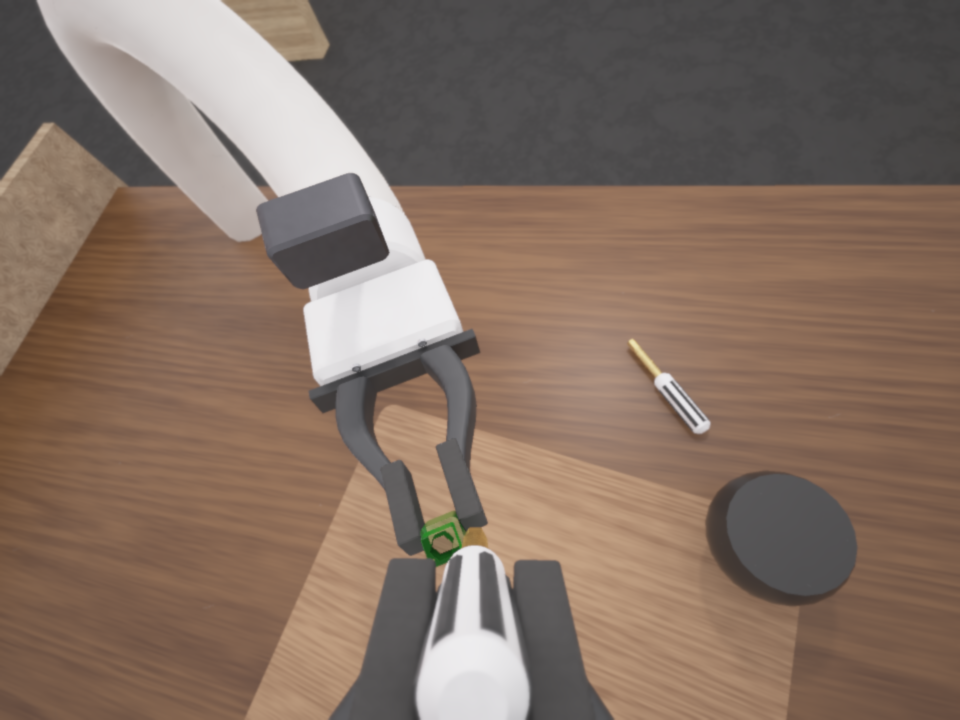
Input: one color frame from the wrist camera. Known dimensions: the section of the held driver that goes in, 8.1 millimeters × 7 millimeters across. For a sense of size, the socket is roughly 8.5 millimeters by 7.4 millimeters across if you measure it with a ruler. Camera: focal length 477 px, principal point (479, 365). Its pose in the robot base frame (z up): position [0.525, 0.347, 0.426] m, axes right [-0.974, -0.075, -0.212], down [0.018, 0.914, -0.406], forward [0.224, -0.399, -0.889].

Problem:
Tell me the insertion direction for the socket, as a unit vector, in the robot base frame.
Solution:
[0.23, -0.26, -0.94]

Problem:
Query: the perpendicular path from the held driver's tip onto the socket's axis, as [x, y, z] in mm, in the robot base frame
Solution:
[11.4, 5.8, 1.2]

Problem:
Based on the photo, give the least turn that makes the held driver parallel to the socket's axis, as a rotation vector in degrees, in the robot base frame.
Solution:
[0, 0, 0]

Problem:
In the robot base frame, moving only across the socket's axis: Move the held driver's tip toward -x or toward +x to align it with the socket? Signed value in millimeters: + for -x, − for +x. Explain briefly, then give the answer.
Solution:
Move to the right ≈ -11.8 mm, along [-0.97, -0.08, -0.22]
Move toward the bottom of the picture ≈ 5.1 mm, along [-0.01, 0.96, -0.27]
x: -11.8 × -0.97 + 5.1 × -0.01 = 11.4 mm
So: -11.4

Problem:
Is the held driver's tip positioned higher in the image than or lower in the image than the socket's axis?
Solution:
Higher

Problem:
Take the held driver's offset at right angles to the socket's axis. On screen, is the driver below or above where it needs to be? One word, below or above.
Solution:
above

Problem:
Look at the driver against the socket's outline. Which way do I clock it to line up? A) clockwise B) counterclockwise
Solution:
B

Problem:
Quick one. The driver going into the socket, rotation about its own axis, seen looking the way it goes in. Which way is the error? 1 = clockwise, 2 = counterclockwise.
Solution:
1

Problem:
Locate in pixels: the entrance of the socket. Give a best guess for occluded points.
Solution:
(441, 548)

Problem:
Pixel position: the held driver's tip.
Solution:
(475, 537)

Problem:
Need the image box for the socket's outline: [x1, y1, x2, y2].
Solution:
[430, 536, 452, 560]

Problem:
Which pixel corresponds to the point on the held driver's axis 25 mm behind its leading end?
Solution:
(474, 556)

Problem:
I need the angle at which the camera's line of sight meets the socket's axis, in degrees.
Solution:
13 deg

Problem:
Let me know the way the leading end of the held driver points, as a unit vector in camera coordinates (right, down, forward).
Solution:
[-0.01, 0.15, 0.99]

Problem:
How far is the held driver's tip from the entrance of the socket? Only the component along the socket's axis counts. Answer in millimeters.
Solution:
Unclear when looking along the axis: probably 1 to 20 mm. A look from the side would settle it.

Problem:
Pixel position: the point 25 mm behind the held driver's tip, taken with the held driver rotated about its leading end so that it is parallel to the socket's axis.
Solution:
(474, 556)

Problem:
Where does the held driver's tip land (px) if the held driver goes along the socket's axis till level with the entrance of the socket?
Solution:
(475, 532)

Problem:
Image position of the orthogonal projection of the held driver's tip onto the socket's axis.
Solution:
(439, 553)
